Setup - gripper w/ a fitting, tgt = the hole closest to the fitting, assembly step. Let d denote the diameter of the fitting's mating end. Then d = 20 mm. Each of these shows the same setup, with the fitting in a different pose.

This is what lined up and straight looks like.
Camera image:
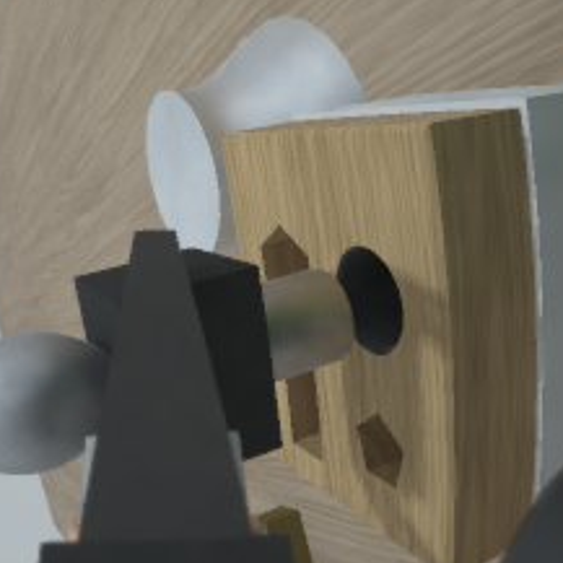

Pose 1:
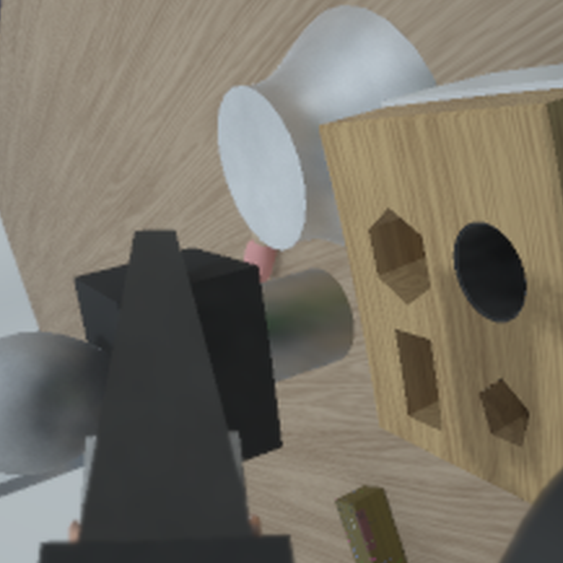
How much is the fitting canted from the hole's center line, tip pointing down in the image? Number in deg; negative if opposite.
4
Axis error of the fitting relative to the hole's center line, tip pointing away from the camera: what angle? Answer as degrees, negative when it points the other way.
3

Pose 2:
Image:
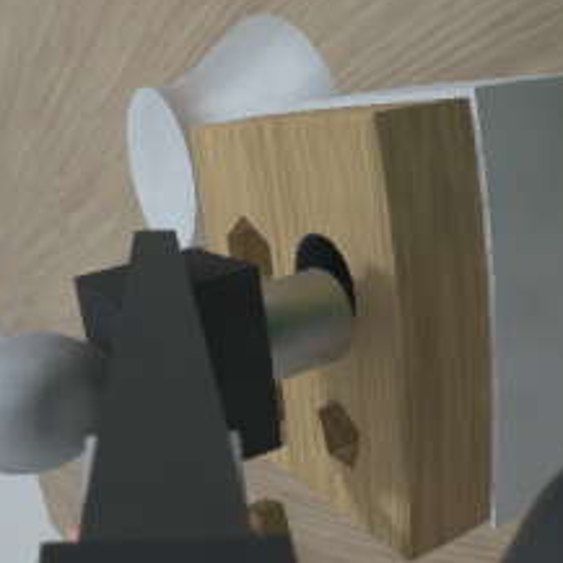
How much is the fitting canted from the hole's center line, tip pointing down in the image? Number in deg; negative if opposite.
0
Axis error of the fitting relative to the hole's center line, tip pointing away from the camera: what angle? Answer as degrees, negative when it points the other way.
0

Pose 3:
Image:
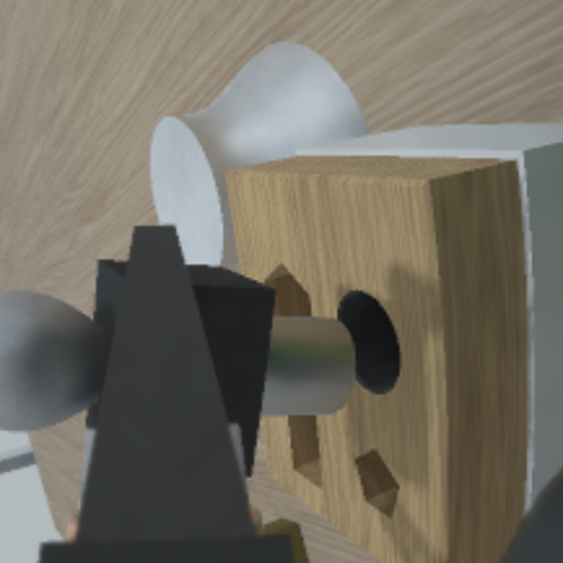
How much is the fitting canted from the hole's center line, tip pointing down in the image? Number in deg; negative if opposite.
17

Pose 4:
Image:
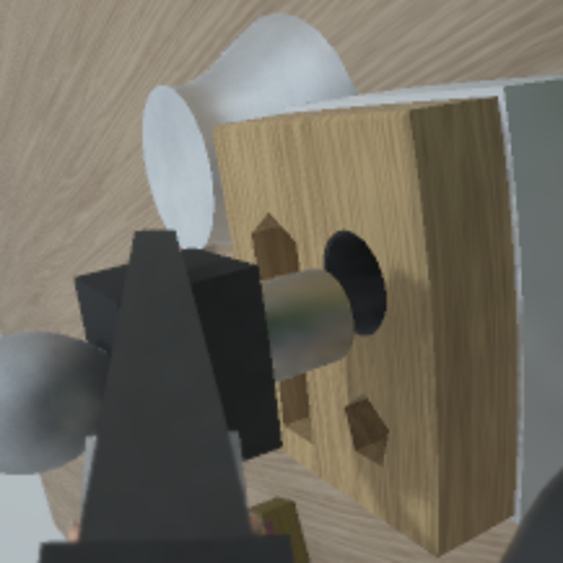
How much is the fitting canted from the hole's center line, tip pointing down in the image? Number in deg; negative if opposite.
0
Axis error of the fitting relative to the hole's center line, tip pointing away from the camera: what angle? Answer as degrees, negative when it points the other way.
0

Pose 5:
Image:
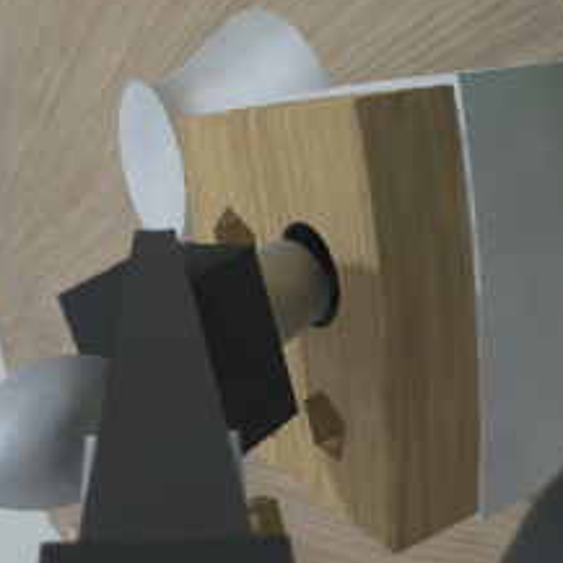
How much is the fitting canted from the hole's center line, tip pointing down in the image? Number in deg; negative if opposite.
-13
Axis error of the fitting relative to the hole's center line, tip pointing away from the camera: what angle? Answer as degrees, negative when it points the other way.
14

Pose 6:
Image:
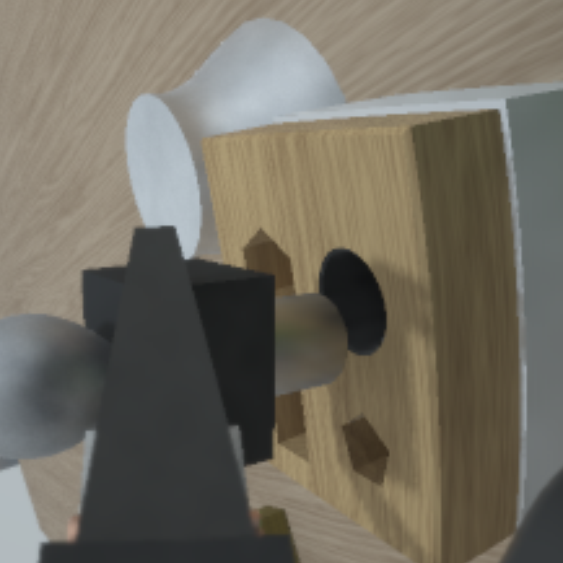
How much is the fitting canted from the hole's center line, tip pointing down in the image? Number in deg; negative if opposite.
8
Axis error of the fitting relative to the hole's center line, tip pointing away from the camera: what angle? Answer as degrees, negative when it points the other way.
7

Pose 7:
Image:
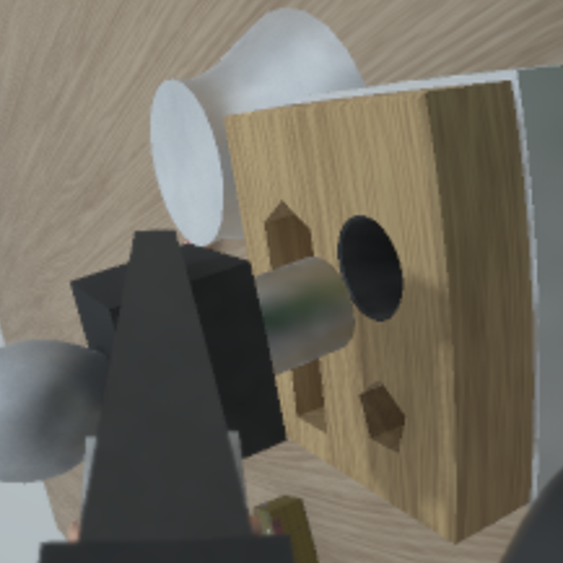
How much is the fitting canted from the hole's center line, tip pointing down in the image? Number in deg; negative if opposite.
-4
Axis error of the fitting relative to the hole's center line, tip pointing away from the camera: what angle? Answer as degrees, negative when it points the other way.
-2
